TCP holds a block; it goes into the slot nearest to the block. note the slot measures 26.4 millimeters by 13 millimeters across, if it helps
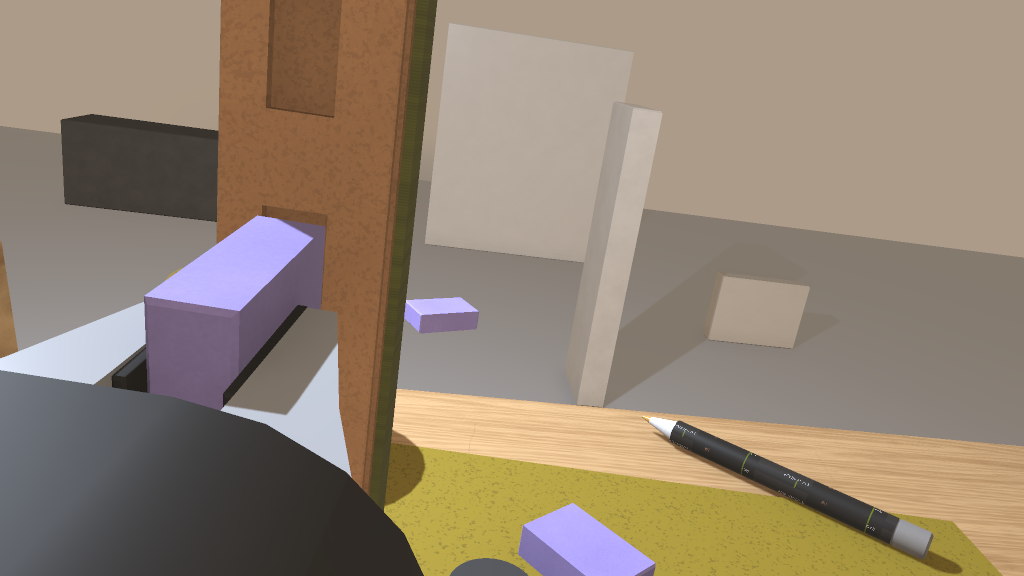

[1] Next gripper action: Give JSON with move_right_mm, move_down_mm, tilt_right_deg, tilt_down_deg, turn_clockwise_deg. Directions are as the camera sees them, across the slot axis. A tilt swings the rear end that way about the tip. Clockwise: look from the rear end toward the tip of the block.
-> {"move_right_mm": -3.5, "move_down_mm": 1.1, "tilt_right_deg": 2, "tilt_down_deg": -3, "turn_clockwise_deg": -1}
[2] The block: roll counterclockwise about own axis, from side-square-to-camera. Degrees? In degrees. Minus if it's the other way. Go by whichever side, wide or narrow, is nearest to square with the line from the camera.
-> 36
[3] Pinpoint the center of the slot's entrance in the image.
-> (291, 273)
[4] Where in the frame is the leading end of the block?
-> (290, 285)
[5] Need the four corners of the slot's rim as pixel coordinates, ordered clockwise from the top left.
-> (262, 205), (327, 214), (319, 337), (257, 329)
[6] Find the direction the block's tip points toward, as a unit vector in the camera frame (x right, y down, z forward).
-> [0.04, -0.36, 0.93]
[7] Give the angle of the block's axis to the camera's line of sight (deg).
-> 29
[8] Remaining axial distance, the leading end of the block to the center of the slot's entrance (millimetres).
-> 12 mm
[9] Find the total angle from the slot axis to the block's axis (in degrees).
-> 4
